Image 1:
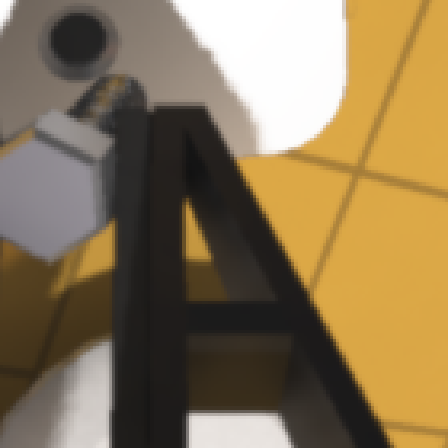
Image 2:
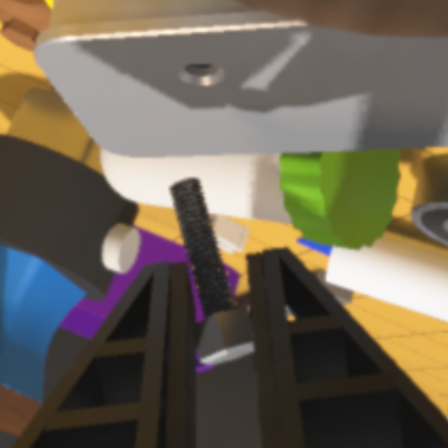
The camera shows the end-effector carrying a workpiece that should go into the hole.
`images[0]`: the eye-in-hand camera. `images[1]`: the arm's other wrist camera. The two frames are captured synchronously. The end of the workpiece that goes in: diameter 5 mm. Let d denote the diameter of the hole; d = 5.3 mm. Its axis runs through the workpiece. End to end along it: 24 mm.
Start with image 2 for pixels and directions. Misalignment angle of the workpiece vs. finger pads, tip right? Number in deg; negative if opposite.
-10

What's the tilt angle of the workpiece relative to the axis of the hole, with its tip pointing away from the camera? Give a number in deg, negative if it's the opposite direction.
-3

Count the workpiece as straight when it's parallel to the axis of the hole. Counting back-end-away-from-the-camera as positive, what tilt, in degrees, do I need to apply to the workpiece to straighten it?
-3 degrees

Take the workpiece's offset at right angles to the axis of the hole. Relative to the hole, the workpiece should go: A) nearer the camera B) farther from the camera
A

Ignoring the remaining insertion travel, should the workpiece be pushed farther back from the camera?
No.

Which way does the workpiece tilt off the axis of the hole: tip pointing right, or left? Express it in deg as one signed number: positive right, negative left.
-18

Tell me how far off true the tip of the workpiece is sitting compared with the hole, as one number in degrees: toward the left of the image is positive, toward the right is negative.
18°
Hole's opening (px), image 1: (79, 44)
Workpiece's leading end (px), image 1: (118, 102)
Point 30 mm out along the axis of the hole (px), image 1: (111, 176)
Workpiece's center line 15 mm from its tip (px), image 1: (73, 158)
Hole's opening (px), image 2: (201, 74)
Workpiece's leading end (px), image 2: (184, 183)
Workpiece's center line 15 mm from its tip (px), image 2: (213, 289)
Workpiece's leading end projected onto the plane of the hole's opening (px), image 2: (189, 76)
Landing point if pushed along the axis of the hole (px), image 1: (99, 36)

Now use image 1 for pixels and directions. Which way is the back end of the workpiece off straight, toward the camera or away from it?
Toward the camera, by 10°.

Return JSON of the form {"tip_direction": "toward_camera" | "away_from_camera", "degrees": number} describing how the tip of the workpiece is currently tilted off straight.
{"tip_direction": "away_from_camera", "degrees": 10}
